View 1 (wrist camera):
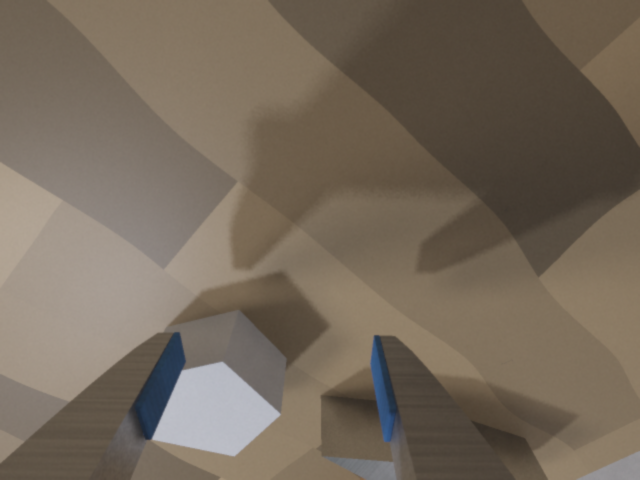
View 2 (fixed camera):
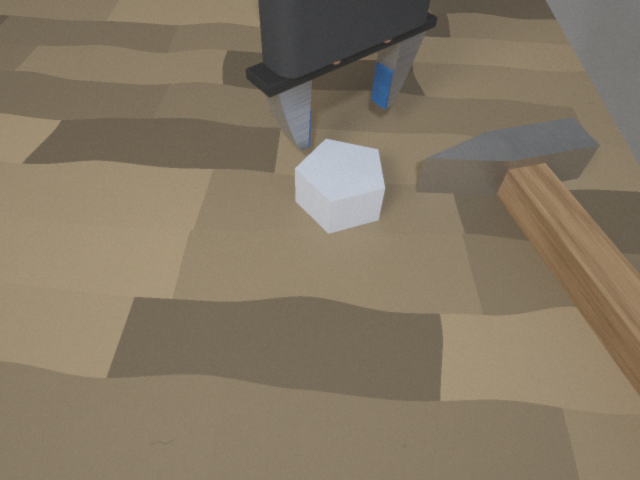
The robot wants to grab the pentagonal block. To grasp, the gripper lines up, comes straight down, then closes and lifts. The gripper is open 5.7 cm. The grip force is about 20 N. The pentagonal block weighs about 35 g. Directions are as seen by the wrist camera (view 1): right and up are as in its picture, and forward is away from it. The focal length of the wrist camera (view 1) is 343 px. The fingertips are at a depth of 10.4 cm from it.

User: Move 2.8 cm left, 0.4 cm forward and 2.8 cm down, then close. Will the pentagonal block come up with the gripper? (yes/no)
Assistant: no

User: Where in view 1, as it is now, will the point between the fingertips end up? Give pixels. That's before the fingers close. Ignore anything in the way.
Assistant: [190, 432]

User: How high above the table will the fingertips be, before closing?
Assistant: 3.4 cm

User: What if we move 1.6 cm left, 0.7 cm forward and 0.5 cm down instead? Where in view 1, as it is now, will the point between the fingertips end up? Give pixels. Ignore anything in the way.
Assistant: [230, 356]
